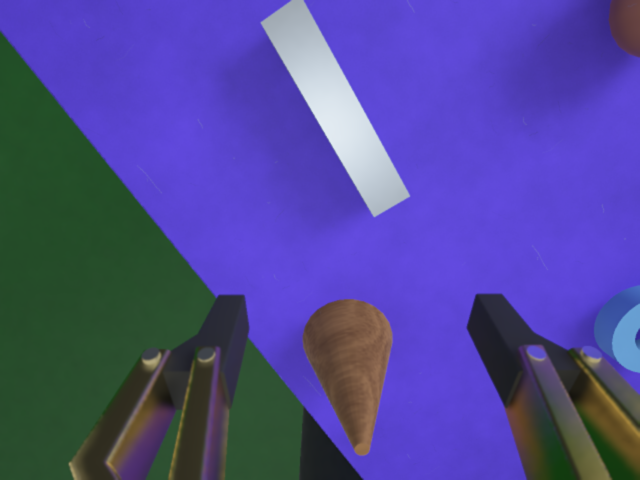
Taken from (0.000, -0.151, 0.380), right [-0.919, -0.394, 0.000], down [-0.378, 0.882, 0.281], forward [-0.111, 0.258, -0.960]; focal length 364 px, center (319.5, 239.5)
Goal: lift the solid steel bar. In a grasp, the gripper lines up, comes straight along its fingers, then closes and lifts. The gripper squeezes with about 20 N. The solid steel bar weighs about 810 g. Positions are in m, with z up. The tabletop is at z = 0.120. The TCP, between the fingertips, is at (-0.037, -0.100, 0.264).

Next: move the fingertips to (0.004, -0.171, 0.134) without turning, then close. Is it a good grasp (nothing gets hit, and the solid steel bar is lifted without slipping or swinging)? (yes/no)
yes

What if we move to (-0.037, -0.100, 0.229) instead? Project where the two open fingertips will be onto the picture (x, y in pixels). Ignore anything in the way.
(262, 276) and (439, 275)

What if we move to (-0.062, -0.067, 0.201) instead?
(292, 325) and (435, 325)

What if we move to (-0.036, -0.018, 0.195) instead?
(220, 371) and (353, 370)

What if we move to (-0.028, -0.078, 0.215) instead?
(234, 296) and (394, 295)

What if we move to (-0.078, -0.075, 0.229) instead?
(324, 352) and (489, 351)

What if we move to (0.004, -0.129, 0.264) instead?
(158, 191) and (404, 190)

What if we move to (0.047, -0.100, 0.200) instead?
(113, 192) and (272, 191)
